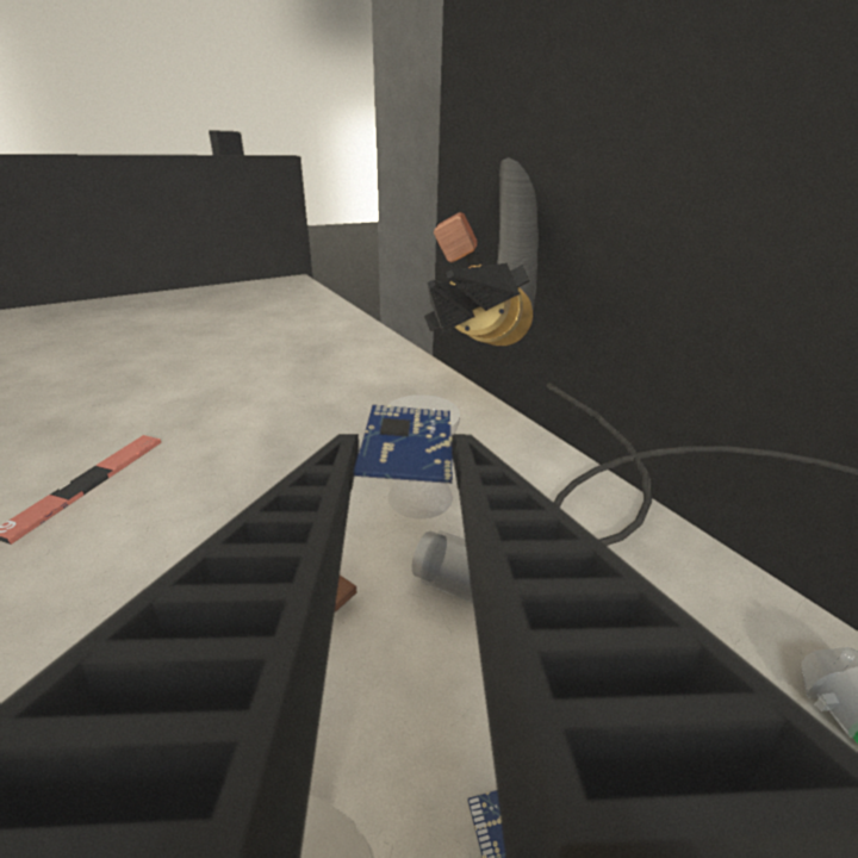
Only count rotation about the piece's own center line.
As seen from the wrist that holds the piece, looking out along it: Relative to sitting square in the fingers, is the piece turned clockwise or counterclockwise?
Clockwise

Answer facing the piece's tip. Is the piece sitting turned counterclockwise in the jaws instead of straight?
Yes

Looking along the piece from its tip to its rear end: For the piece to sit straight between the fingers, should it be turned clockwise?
Yes

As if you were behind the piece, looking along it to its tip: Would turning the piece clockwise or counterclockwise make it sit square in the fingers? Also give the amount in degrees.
Counterclockwise, 3°

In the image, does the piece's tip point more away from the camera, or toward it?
Away
